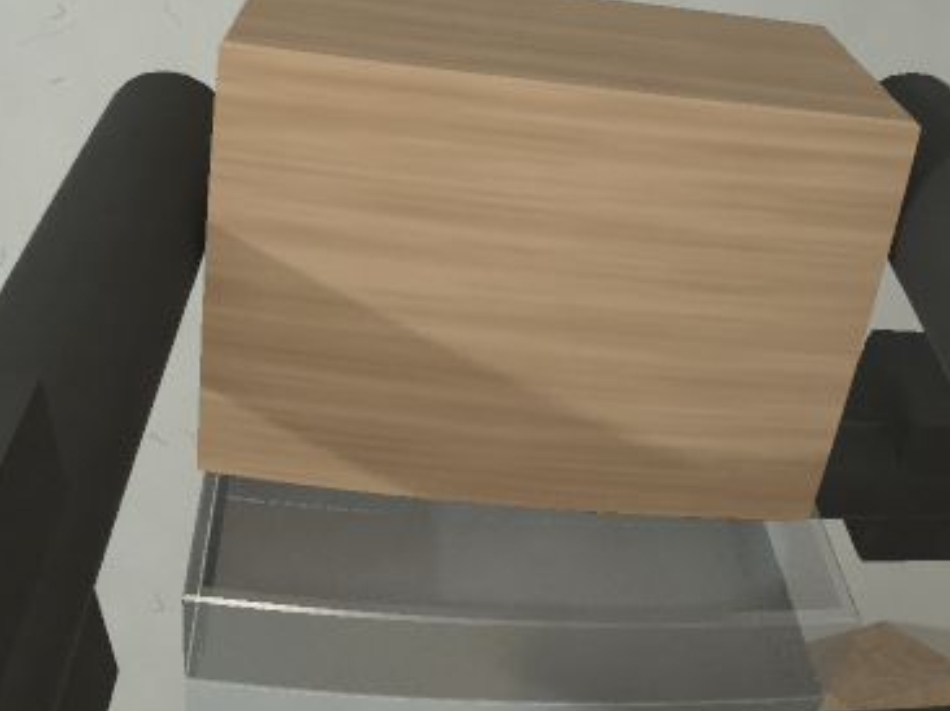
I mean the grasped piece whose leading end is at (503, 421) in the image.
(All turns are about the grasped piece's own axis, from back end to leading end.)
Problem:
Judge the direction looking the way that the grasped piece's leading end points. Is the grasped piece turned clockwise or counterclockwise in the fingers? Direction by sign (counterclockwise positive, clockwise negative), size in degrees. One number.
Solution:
+1
